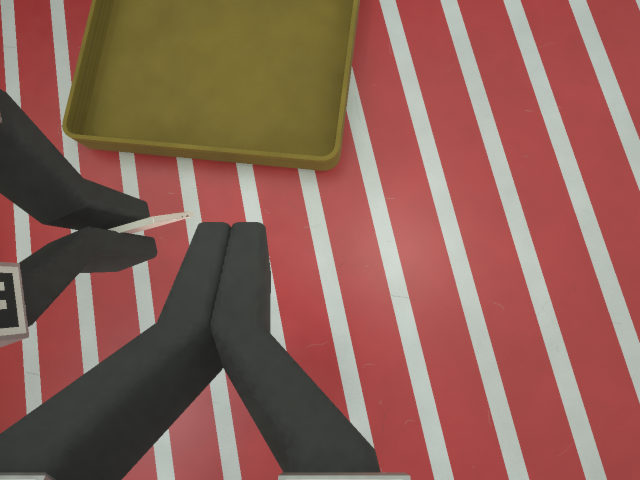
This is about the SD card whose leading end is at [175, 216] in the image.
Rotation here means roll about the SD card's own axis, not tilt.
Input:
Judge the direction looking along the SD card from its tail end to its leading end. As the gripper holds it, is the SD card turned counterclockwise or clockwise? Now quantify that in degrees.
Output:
clockwise, 15.3°
